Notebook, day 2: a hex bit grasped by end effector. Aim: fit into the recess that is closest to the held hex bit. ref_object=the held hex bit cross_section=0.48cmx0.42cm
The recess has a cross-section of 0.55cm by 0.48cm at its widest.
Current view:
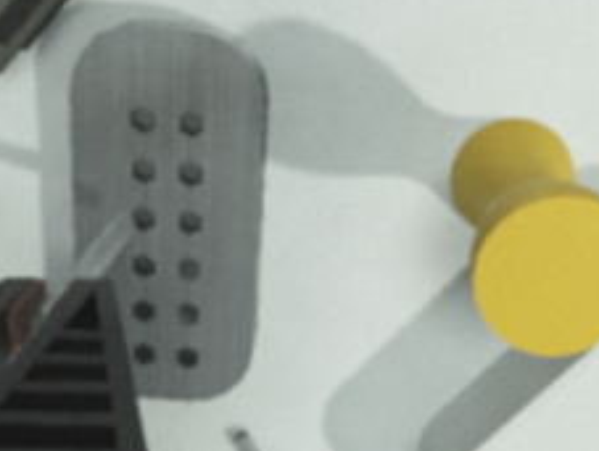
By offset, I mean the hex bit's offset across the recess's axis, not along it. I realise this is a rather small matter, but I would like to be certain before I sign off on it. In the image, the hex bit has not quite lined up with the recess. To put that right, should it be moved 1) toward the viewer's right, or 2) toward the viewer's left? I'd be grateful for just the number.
1
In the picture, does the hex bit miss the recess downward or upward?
It misses upward in the picture.
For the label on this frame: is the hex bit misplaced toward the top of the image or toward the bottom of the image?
Top
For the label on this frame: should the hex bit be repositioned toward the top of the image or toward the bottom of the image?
Bottom
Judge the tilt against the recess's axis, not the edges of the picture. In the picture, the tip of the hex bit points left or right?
right
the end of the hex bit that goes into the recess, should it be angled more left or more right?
left
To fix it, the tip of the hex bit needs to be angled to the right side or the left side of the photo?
It needs to be angled to the left side.
